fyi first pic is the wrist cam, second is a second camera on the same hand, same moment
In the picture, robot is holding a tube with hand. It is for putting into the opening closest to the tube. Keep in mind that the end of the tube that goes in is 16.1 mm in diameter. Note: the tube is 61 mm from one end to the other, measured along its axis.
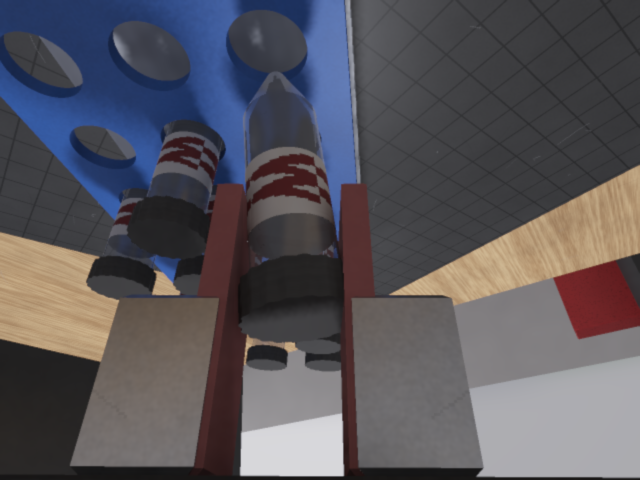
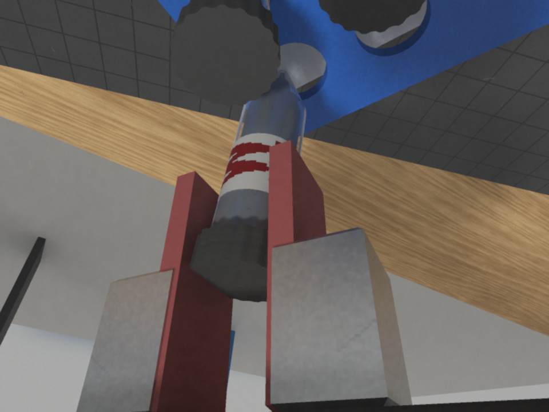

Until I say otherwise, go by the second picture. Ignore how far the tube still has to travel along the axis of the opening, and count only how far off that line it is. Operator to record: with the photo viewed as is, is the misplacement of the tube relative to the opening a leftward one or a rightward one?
Leftward

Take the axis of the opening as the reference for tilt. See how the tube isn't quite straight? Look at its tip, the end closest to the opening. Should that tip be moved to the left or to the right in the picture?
Left

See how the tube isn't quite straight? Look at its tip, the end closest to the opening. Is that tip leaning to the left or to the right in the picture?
Right

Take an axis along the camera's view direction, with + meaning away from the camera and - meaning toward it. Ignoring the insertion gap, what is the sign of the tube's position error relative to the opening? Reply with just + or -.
-

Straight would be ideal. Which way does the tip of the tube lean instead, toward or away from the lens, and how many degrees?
Toward the lens, 4°

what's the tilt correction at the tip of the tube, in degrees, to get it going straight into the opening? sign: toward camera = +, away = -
-4°
